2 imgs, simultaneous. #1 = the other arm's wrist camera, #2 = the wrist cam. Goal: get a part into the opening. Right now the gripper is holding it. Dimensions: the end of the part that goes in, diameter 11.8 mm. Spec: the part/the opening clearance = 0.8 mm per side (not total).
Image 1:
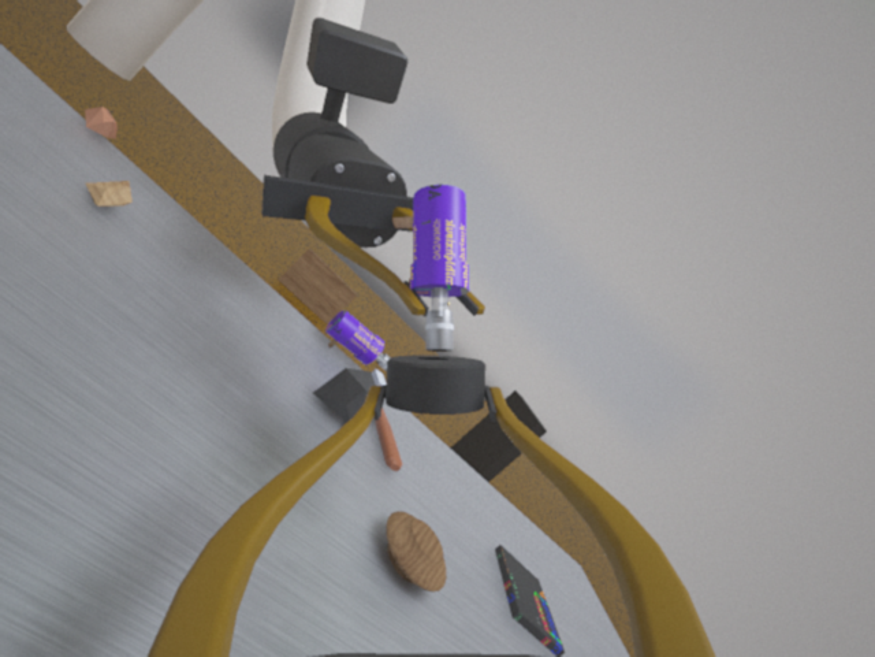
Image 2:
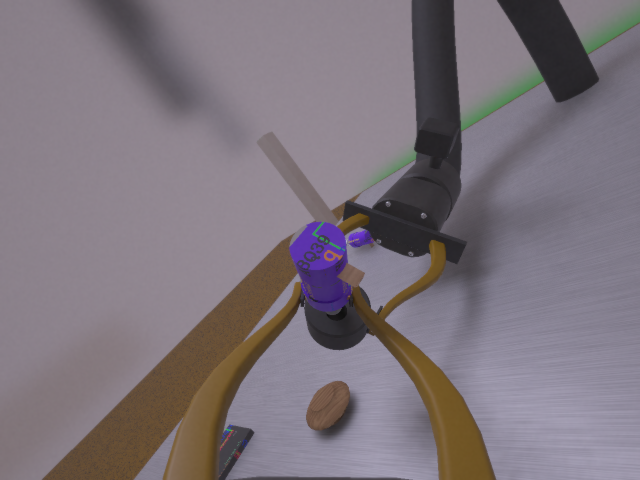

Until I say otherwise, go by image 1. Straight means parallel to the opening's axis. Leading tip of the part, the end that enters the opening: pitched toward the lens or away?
Toward the lens

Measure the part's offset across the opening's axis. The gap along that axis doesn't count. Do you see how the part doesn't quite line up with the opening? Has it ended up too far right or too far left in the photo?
It's ended up too far right.

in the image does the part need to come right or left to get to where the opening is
left

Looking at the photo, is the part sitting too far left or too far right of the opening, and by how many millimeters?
Too far right, 2.7 mm

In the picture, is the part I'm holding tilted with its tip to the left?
No
